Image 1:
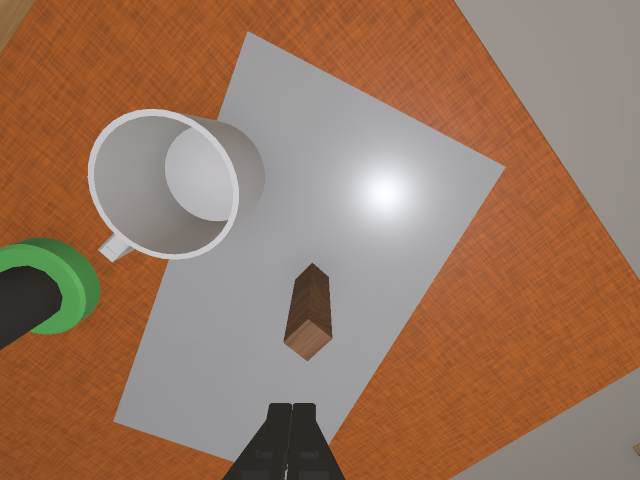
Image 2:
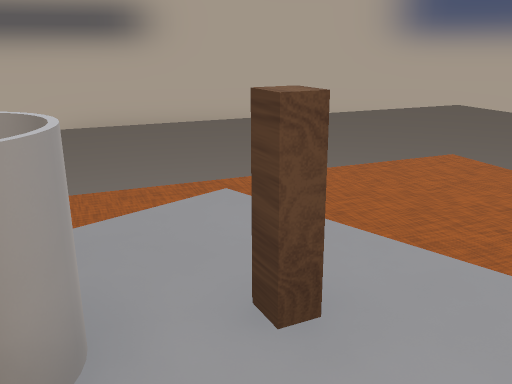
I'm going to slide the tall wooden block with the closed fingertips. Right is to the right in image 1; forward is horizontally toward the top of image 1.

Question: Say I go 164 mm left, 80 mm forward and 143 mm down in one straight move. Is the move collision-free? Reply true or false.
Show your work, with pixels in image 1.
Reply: Path of the gripper's tip: (292, 410) to (79, 157)
Height above the table: 181 mm to 38 mm
After 156 mm, a finger hits the mug at (104, 212).
Answer: false
